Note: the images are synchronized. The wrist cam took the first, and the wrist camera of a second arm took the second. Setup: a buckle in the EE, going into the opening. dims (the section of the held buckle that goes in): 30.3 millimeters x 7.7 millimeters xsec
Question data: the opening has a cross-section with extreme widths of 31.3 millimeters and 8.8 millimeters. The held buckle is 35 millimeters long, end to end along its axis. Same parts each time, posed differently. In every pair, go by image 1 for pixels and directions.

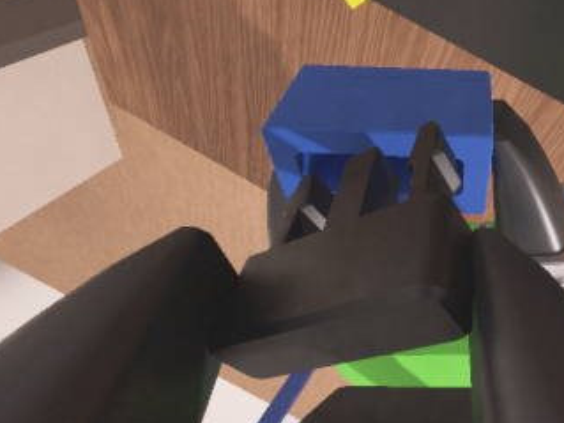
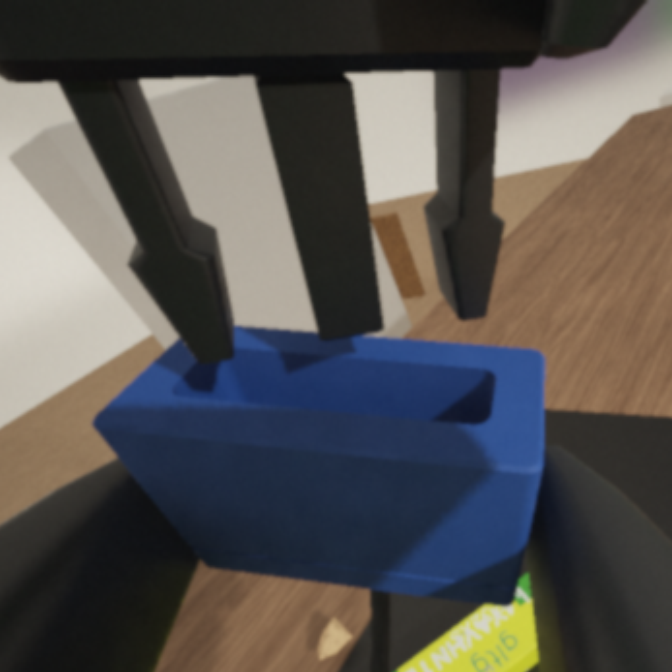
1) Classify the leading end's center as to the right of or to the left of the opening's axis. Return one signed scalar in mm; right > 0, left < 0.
-1.2

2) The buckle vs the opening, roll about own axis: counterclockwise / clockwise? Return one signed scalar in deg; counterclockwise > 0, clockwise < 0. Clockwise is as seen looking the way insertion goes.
+26.8

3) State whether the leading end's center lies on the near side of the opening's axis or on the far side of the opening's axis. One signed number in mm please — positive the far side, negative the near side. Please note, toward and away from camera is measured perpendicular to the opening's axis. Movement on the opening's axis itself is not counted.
-4.6

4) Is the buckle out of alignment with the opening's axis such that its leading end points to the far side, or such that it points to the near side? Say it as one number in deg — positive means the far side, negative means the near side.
-0.1

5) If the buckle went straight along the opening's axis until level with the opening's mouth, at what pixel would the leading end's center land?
(379,153)

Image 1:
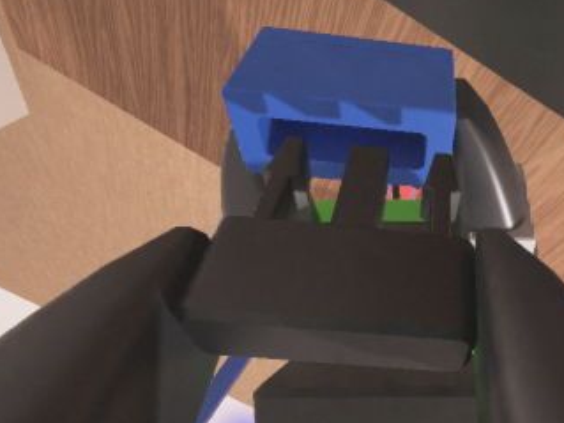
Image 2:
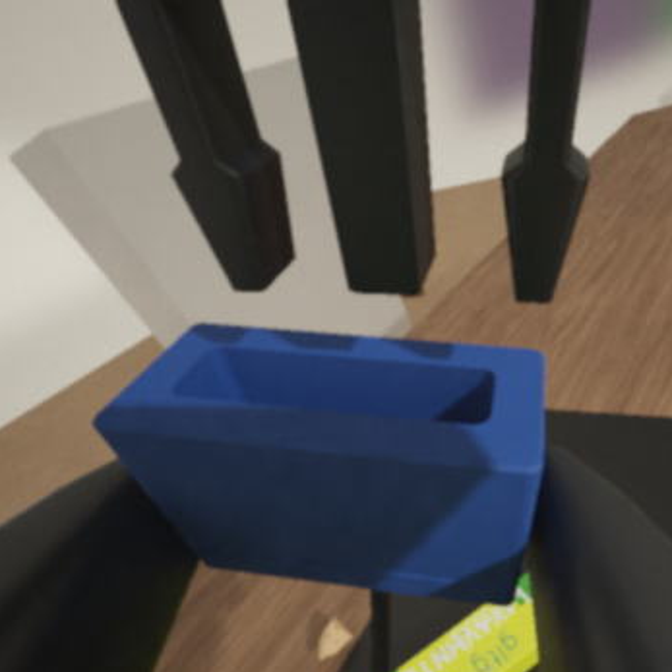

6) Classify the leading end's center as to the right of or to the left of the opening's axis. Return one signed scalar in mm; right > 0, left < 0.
+5.2

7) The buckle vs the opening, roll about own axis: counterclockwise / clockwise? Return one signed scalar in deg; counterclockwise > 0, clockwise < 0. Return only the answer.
+0.3

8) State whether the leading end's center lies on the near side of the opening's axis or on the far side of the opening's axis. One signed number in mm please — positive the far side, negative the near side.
-4.8

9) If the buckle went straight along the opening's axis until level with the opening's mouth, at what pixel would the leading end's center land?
(376,132)
